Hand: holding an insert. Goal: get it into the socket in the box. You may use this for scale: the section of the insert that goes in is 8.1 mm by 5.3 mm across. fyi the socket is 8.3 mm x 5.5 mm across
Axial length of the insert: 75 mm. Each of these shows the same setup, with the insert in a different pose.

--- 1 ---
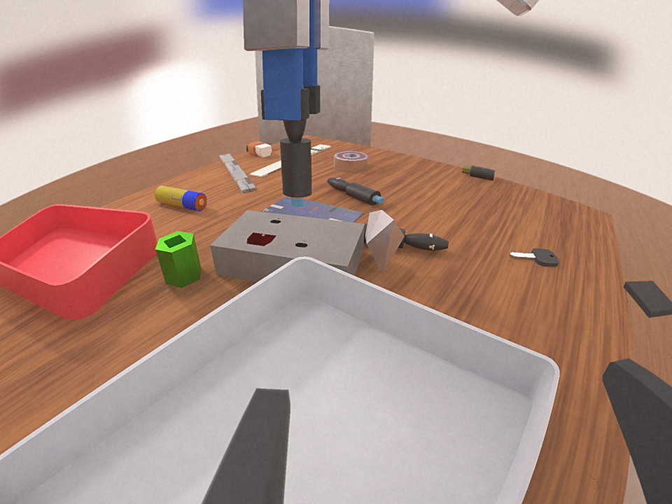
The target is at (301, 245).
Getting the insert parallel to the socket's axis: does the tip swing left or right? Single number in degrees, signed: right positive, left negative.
0

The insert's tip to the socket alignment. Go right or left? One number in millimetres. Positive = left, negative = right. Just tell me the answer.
-1
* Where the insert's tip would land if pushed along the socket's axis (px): (299, 245)

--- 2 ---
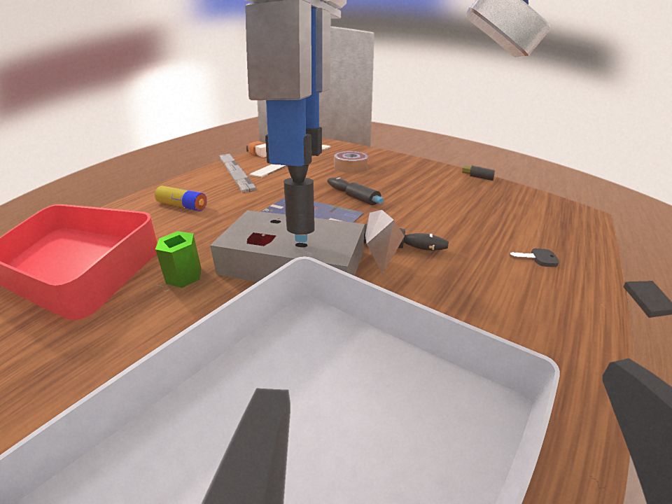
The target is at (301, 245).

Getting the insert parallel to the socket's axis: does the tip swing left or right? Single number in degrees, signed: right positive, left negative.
0

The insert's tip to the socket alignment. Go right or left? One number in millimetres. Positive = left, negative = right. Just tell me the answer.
0
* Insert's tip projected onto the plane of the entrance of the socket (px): (301, 245)

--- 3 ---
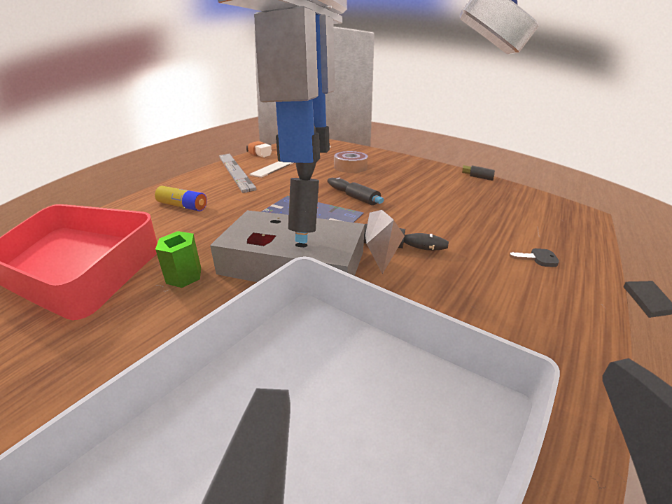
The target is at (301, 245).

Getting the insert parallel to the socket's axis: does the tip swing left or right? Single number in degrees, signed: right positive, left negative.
6

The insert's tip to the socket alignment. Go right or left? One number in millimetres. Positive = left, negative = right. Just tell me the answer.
0
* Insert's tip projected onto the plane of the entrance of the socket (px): (301, 245)

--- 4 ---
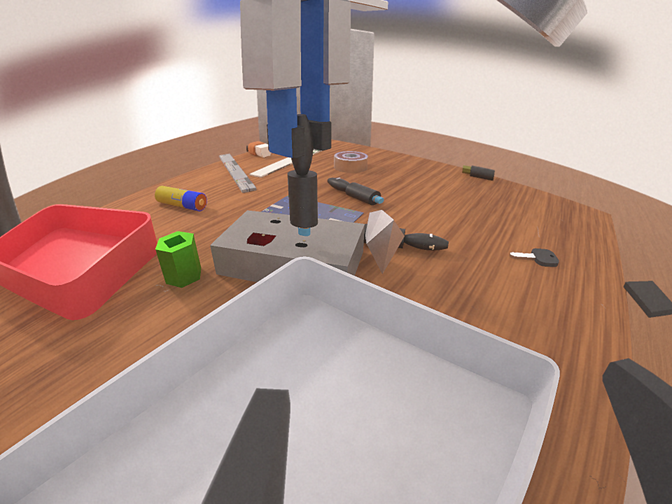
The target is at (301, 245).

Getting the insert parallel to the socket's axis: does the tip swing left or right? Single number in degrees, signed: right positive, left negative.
0

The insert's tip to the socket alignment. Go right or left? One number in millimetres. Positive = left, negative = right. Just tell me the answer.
2
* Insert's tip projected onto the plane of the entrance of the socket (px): (304, 245)

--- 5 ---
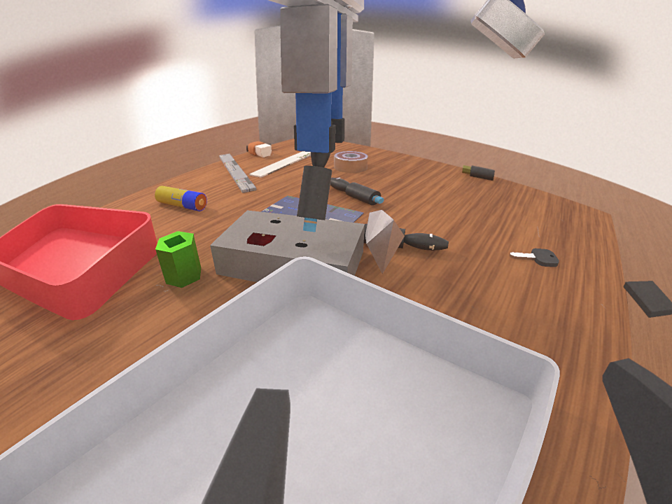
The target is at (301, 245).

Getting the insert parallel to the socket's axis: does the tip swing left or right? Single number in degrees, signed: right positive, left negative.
10

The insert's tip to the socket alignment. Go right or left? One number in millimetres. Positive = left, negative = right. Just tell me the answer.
5
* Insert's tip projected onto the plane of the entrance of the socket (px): (309, 246)

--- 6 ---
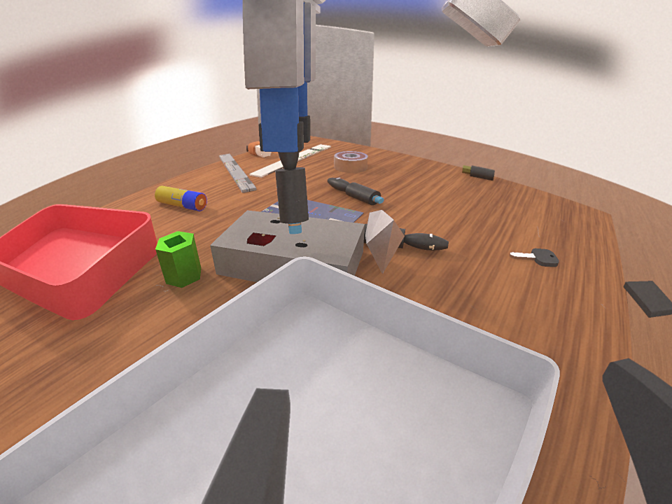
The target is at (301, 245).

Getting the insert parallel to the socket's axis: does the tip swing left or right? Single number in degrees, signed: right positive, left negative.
-2

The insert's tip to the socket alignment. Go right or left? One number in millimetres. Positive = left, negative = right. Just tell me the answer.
-3
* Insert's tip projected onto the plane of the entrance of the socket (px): (296, 246)

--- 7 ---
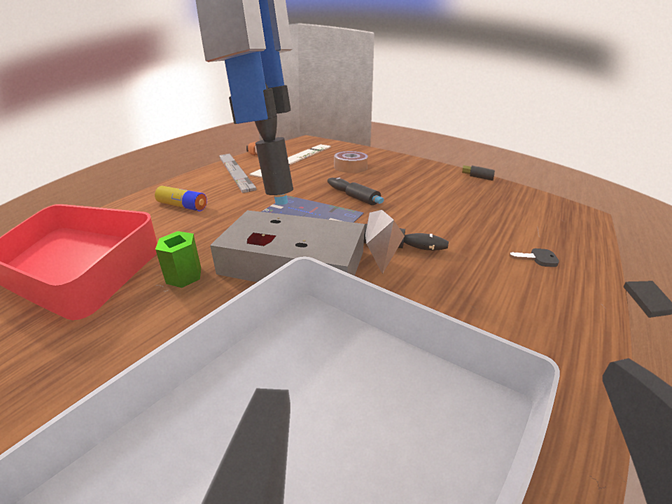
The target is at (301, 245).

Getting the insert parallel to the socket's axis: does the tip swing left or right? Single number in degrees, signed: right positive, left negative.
-7

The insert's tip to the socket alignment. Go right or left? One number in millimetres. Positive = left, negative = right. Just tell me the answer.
-11
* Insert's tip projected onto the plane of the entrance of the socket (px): (284, 242)

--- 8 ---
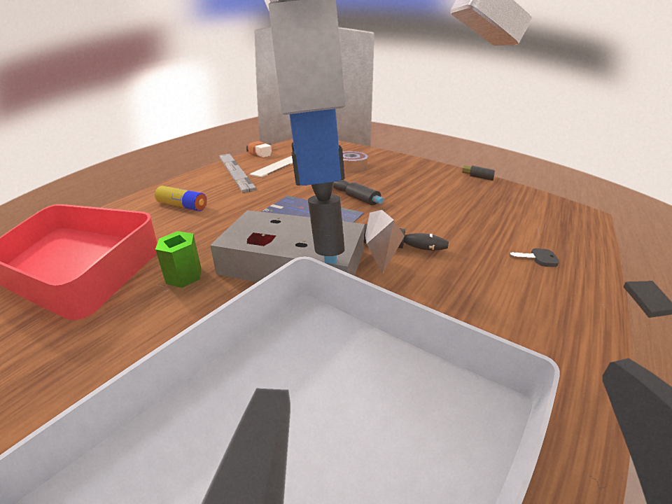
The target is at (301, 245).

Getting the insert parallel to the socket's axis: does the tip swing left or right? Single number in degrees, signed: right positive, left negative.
-5

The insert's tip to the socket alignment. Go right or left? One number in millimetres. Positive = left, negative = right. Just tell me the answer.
18
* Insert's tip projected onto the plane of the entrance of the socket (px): (331, 262)
